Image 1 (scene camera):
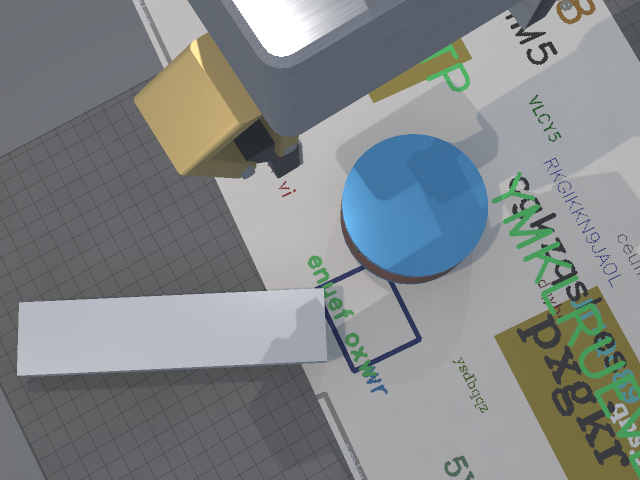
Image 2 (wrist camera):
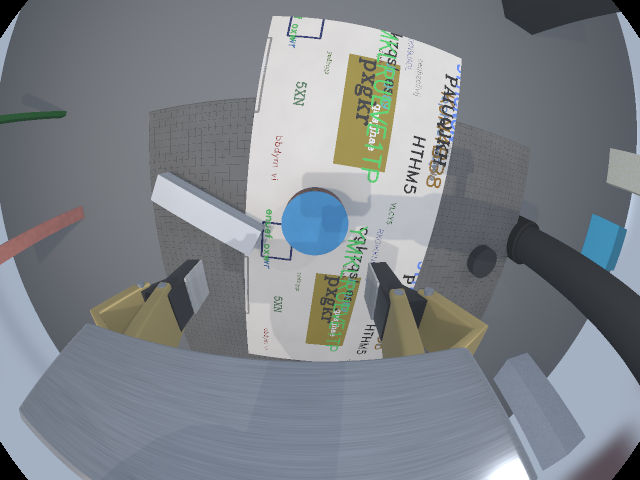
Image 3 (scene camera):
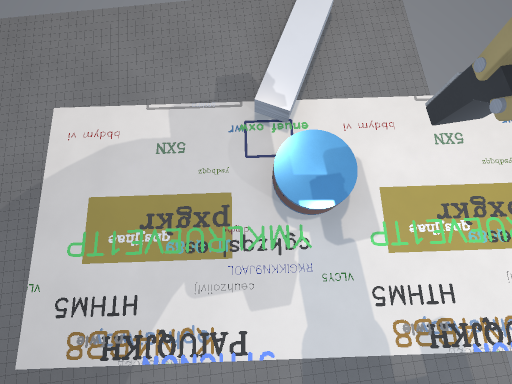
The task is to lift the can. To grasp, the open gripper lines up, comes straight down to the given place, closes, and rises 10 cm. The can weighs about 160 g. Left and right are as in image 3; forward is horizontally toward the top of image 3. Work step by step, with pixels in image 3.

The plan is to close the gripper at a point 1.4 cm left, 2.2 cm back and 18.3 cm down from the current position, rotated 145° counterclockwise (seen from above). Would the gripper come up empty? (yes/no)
Open fingertips: (298, 212) and (333, 135)
Their height above the table: 1.9 cm
Way in: clear.
The fingers overlap it by 1.6 cm from their tips.
Width at the pads: 8.4 cm
Once gripped, the pads press on it head-on.
Weight: about 160 g
Center of mass: (312, 173), 0.4 cm horizontally from the middle of where it's gripped
The pads can hold that.
Answer: no
